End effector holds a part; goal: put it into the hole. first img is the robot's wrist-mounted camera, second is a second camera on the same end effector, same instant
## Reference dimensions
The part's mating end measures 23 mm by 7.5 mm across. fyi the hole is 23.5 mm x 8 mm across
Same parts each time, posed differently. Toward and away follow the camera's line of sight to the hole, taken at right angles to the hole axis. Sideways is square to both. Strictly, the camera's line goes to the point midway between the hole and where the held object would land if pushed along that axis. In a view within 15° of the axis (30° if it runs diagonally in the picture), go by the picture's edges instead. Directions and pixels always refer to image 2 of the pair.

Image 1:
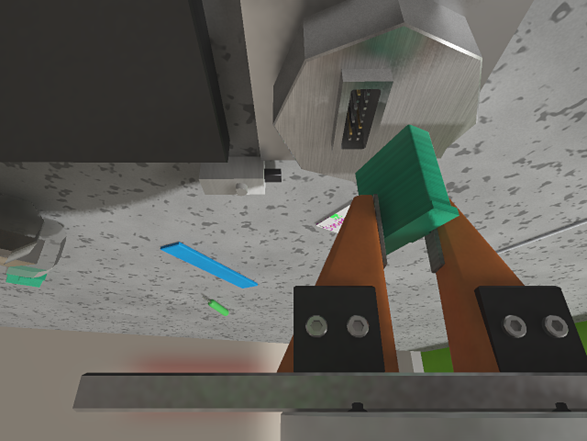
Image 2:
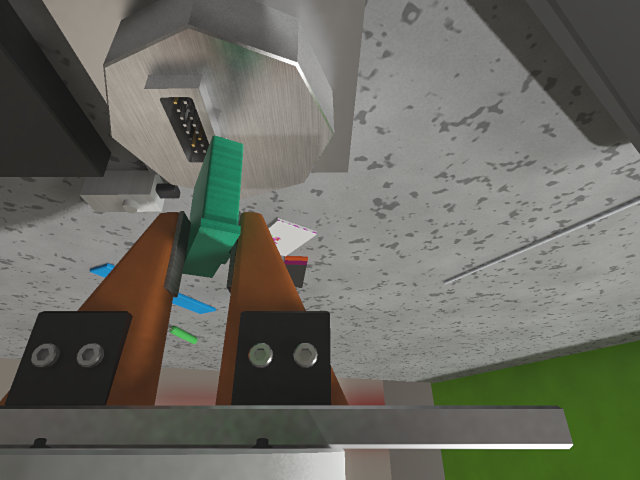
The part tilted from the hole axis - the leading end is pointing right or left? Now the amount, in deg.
1° left

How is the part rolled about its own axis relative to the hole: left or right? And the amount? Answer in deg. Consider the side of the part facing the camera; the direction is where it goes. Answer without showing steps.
27° right

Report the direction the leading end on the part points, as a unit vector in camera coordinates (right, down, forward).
[-0.04, -0.88, 0.48]

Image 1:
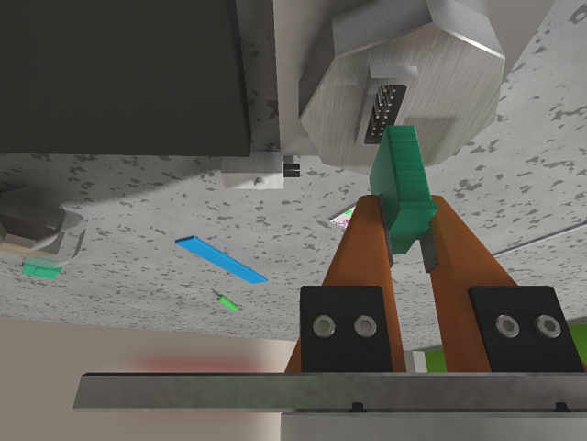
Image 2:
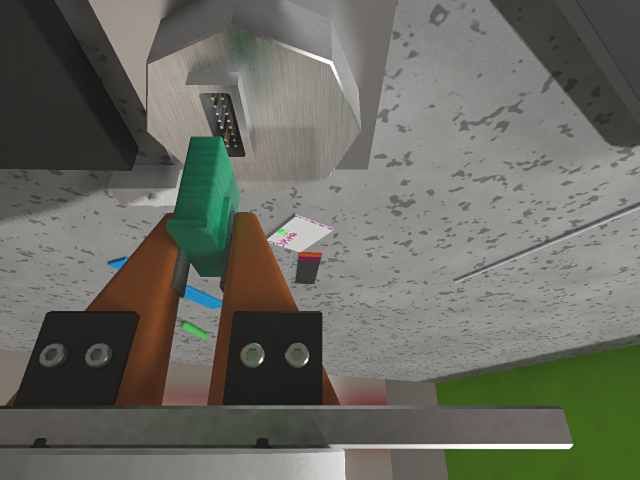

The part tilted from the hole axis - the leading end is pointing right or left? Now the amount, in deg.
0°

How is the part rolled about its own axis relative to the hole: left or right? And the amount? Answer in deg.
0°

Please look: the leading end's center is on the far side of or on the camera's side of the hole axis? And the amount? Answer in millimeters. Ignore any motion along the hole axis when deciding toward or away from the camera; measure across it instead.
0.0 mm

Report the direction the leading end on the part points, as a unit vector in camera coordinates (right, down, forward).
[0.00, -0.88, 0.48]

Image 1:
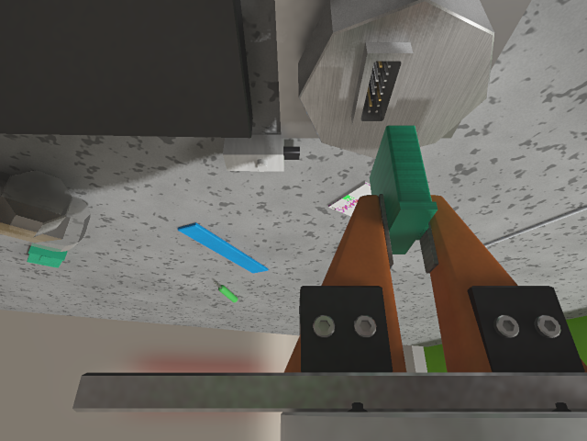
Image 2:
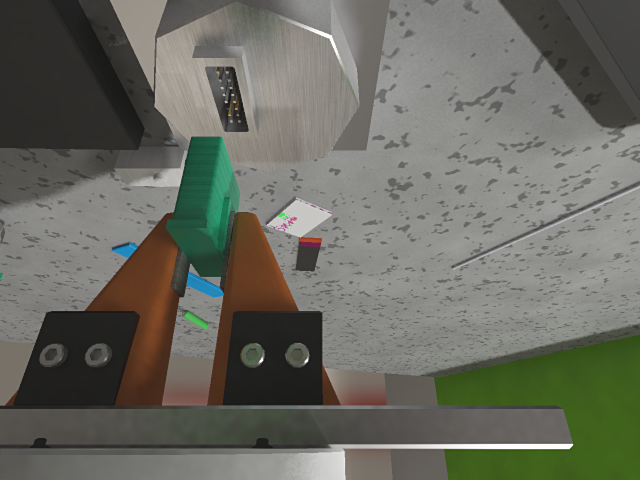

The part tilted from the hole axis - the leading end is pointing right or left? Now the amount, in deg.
0°

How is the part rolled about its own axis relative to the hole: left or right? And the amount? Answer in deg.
0°

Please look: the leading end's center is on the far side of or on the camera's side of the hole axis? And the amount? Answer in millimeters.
0.0 mm

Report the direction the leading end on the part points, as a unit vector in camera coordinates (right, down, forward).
[0.01, -0.88, 0.48]

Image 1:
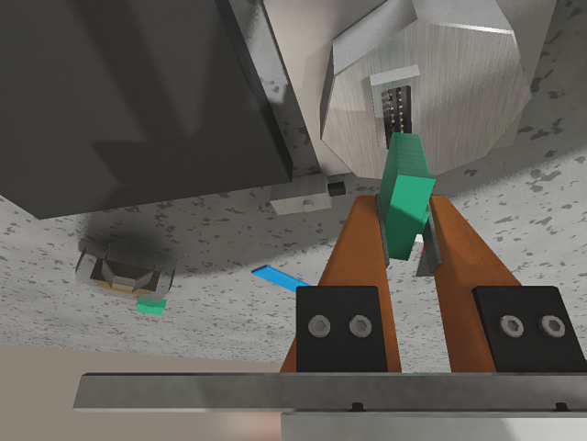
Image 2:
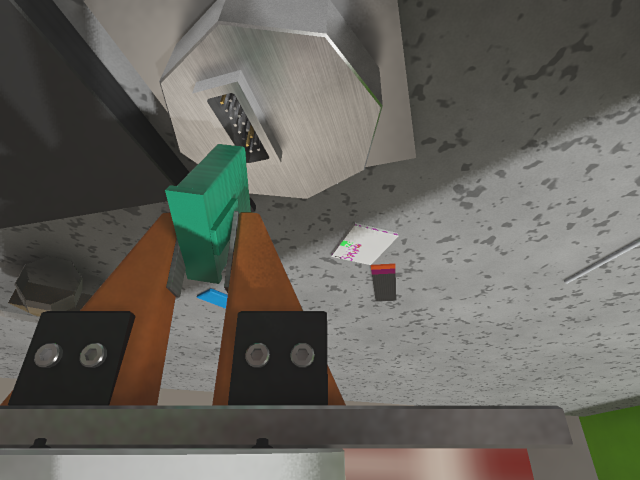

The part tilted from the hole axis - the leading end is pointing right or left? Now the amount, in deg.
14° right

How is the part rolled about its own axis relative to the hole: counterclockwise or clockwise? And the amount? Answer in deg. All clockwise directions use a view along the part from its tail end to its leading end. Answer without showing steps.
17° clockwise

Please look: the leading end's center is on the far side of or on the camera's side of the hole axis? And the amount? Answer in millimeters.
6.1 mm to the far side

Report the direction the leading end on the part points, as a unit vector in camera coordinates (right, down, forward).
[0.18, -0.60, 0.78]

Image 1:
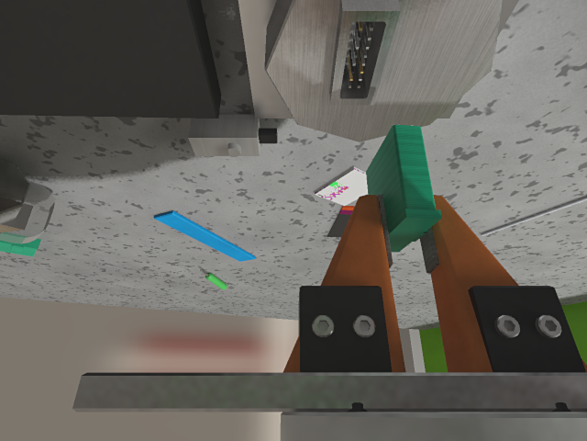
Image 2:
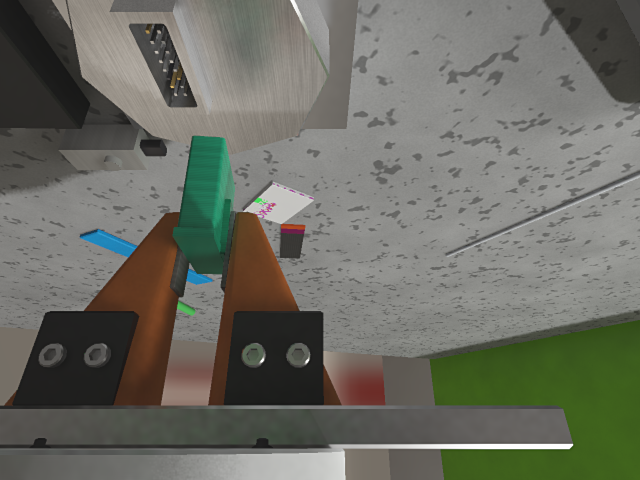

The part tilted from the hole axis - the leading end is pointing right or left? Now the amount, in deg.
1° left

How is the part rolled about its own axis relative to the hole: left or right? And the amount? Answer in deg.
6° right

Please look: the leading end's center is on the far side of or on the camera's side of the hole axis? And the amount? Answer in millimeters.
9.8 mm to the far side

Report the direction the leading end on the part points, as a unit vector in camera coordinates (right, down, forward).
[0.00, -0.92, 0.39]
